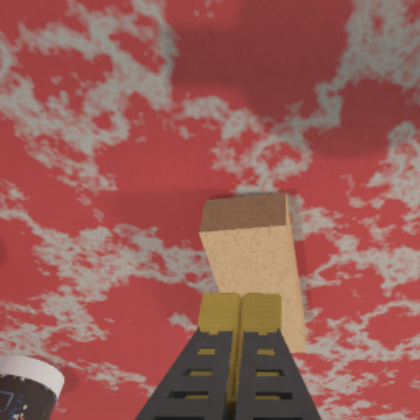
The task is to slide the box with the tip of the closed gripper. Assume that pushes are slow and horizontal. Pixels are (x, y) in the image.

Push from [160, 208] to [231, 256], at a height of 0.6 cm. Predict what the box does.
It slides, and turns clockwise by about 15° (seen from above).
